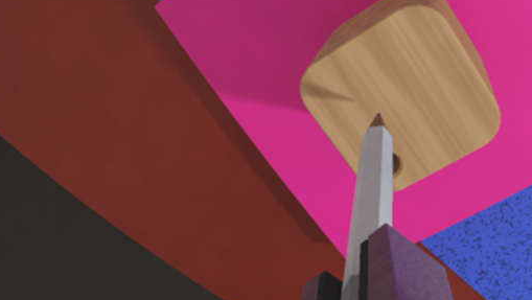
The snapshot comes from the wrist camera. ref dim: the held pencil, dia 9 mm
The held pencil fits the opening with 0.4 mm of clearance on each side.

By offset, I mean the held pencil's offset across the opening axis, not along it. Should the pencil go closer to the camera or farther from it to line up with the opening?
Farther
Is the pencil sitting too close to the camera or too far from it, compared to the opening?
Too close
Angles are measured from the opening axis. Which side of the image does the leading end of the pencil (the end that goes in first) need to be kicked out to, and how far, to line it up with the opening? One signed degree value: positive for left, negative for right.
-3°
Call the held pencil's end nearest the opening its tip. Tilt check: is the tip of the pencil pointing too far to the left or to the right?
left
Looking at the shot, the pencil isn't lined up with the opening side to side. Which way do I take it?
Right
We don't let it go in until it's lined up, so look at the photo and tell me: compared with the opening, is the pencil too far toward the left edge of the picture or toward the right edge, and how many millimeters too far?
Toward the left edge, 6 mm
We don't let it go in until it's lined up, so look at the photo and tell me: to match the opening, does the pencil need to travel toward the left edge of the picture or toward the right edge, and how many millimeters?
Toward the right edge, 6 mm
